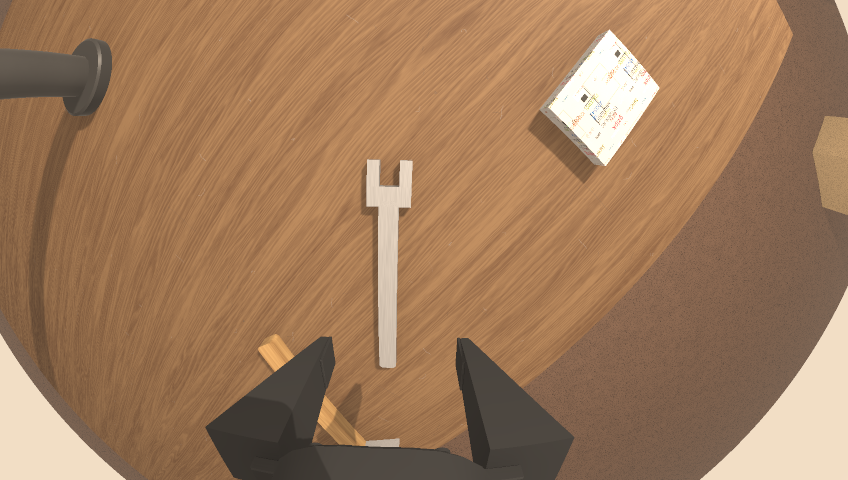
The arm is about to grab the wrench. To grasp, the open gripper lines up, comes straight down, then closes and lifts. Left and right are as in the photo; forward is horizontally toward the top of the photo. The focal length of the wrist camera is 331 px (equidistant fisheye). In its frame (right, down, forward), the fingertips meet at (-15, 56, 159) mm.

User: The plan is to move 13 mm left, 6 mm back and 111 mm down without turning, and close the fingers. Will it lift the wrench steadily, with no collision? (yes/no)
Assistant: no

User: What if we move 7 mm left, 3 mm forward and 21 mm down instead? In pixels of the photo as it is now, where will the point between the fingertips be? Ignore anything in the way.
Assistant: (382, 325)

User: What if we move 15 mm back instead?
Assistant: (395, 375)
